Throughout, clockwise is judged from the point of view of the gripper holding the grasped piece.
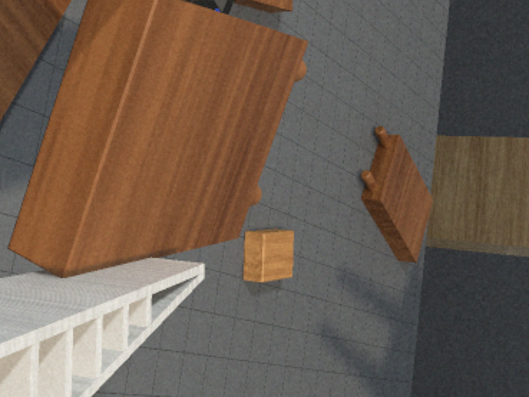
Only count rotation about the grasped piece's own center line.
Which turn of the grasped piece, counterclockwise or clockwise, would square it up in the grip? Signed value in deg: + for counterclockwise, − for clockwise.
+19
